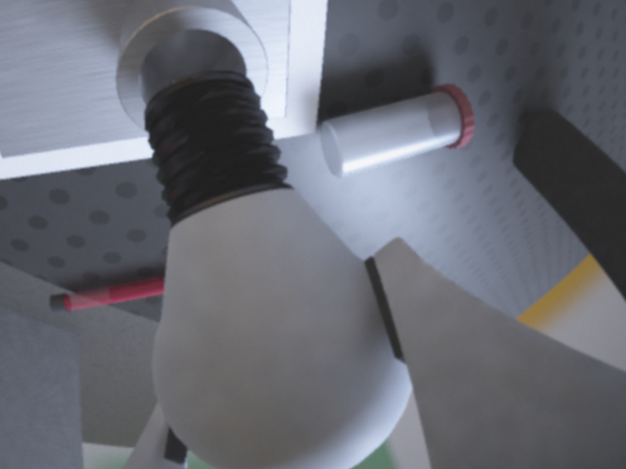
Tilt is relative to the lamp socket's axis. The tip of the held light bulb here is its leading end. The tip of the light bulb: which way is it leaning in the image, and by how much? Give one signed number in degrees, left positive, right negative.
2°
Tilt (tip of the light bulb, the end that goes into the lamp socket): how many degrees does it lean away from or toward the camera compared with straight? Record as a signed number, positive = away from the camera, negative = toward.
-29°
